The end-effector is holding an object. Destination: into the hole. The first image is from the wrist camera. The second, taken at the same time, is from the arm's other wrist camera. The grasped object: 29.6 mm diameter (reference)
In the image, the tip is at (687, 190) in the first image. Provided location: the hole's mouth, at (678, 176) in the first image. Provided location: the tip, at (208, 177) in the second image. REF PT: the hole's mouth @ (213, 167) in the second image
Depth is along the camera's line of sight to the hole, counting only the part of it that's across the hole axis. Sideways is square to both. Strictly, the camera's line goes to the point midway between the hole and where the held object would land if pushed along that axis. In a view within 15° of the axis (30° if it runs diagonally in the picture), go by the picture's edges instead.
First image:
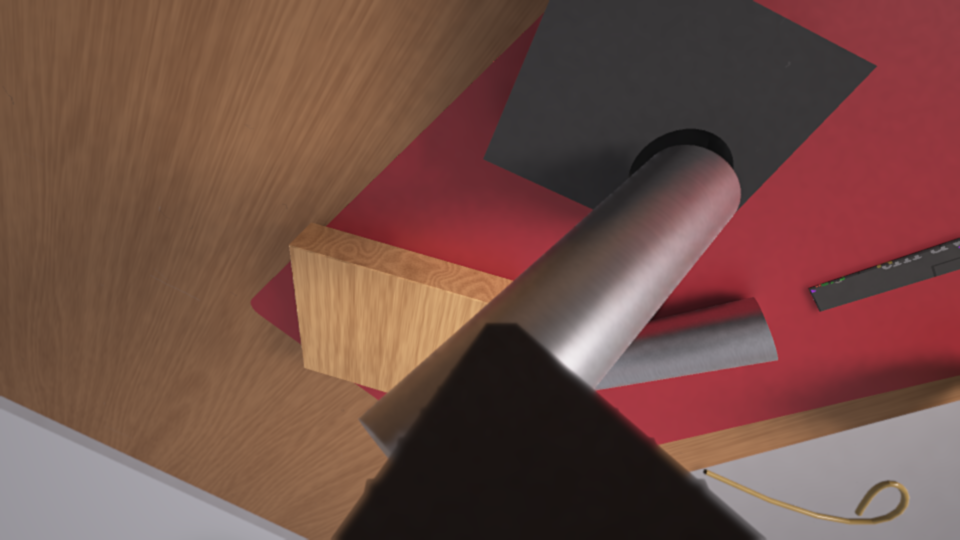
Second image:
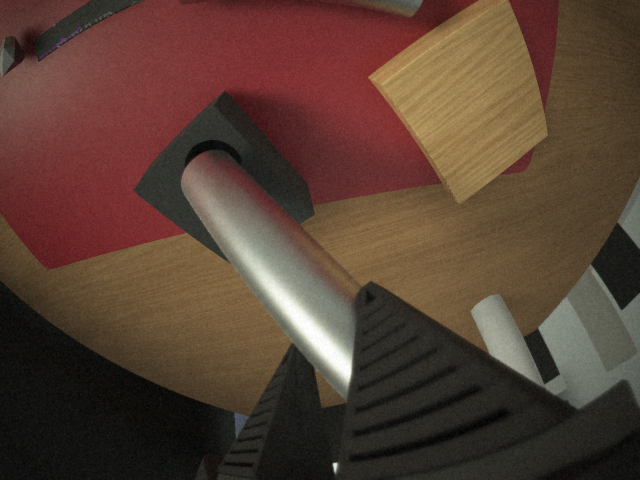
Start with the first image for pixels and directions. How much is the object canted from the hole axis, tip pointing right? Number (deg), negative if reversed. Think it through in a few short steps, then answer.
Tip at (687, 190)
50 mm back along its center line: (596, 285)
If it were straight, that would be at (734, 297)
The difference has a component of 123.4 px left
At about 4.58 px/mm, that's 123.4 / 4.58 = 26.9 mm
Its rear end leans asin(26.9 / 50) = 33° that way, so its tip points right
=> +33
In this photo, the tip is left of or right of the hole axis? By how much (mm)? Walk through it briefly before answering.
Tip at (687, 190), hole at (678, 176)
Gap along the axis ≈ 9.9 mm
Pushed straight in, it lands at (680, 176)
Its miss has a component of 2.0 px right
Scale that way ≈ 3.48 px/mm
Offset = 2.0 / 3.48 = 0.6 mm
=> 0.6 mm right
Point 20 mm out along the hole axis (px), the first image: (691, 206)
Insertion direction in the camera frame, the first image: [0.19, -0.61, 0.77]
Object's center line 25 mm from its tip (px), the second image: (232, 206)
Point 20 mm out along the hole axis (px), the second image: (206, 188)
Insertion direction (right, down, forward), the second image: [-0.16, -0.69, 0.70]
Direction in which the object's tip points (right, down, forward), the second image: [-0.66, -0.64, 0.39]
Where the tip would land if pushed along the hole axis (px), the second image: (212, 167)
